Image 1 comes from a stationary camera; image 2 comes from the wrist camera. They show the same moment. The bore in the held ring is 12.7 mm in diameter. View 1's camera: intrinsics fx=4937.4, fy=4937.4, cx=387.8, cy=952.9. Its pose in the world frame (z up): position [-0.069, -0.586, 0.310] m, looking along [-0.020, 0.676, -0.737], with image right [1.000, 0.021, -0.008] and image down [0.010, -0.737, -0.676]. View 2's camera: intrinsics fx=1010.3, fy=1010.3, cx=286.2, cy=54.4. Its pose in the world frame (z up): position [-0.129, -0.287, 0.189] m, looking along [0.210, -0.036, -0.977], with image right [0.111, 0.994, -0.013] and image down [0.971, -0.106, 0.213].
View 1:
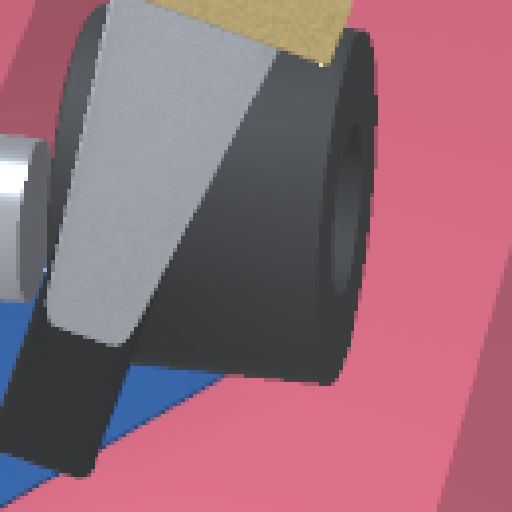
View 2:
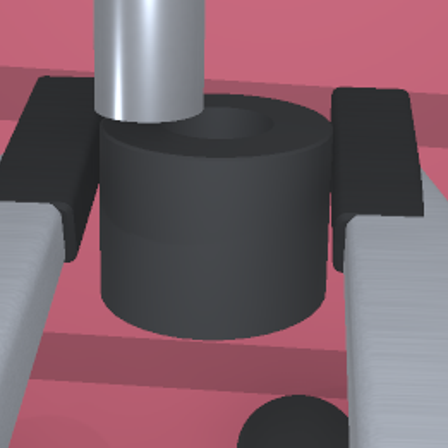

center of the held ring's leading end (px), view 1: (84,182)
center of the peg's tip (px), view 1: (35,221)
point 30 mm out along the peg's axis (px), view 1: (445,262)
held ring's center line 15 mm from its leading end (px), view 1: (285,202)
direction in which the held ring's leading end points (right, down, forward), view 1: [-0.99, -0.12, 0.12]
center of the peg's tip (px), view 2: (149,107)
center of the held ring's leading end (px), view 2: (217,122)
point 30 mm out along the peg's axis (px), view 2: (147,358)
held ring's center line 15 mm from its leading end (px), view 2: (214,248)
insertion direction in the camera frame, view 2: [0.03, -0.98, -0.21]
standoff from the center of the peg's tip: 2.0 mm
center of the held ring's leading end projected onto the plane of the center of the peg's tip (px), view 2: (217,105)
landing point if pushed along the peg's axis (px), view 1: (58,179)
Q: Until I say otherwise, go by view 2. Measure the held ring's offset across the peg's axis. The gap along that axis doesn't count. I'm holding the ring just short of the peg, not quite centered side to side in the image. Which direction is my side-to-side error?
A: Rightward.
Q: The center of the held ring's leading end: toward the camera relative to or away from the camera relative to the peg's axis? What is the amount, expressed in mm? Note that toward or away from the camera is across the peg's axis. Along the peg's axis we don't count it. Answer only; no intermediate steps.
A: away, 1.2 mm
